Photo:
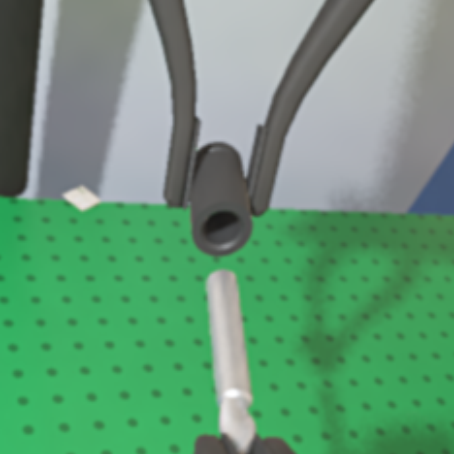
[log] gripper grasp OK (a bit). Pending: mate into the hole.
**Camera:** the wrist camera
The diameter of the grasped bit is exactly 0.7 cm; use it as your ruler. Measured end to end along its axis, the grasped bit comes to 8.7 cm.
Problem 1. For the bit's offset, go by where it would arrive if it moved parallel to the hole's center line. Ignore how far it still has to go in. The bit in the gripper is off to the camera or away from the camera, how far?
Away from the camera, 8.0 mm.

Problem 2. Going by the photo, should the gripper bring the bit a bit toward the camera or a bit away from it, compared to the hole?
A bit toward the camera, 8.0 mm.

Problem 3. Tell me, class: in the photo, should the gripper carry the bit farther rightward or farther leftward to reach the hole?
It should carry it farther rightward.
